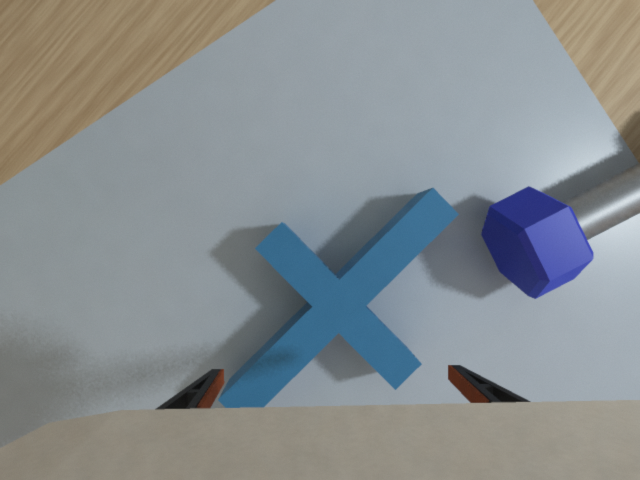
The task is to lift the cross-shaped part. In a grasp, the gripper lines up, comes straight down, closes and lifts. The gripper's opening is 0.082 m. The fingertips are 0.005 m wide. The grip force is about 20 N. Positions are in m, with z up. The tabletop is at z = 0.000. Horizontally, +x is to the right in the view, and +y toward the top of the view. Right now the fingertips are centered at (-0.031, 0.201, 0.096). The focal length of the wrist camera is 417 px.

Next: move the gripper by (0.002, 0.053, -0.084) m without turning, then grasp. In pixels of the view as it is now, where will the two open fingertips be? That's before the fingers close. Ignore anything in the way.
(258, 231) and (402, 230)

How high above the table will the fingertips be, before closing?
0.012 m

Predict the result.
A finger hits the cross-shaped part on the way in.

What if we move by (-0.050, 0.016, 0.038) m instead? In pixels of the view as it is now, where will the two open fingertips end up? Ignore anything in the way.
(7, 367) and (311, 362)

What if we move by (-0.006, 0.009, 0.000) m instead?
(209, 352) and (432, 349)

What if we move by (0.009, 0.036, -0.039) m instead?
(260, 267) and (438, 265)

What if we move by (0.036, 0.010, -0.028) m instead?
(321, 329) and (507, 326)

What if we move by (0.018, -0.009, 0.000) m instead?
(275, 399) and (497, 395)

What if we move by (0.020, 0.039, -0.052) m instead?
(287, 259) and (453, 257)

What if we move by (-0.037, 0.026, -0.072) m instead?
(181, 281) and (334, 279)

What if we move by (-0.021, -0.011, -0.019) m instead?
(183, 387) and (383, 383)
